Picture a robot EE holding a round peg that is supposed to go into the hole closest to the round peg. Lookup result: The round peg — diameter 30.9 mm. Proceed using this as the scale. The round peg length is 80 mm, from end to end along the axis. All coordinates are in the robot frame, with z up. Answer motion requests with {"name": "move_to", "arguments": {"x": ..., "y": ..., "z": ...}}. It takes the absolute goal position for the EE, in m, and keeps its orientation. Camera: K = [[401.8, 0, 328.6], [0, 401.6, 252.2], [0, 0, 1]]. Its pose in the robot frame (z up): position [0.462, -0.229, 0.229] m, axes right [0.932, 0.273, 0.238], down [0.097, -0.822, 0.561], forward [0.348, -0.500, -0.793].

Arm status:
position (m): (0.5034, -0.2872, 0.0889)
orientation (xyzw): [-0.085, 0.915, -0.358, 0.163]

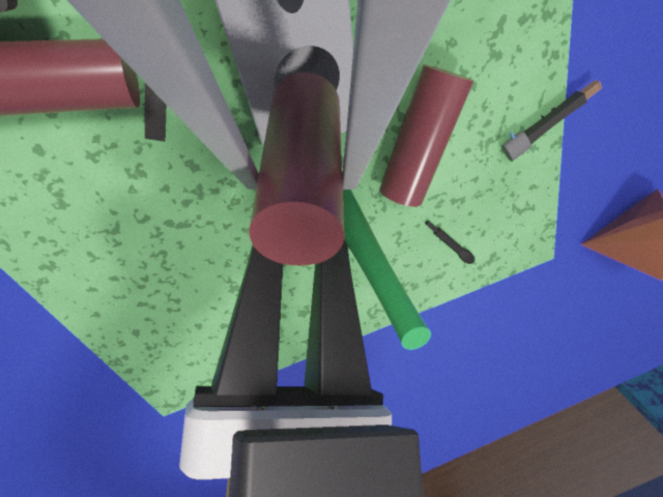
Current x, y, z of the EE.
(0.5034, -0.2872, 0.0889)

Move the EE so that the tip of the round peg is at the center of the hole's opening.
{"name": "move_to", "arguments": {"x": 0.5049, "y": -0.2790, "z": 0.0749}}
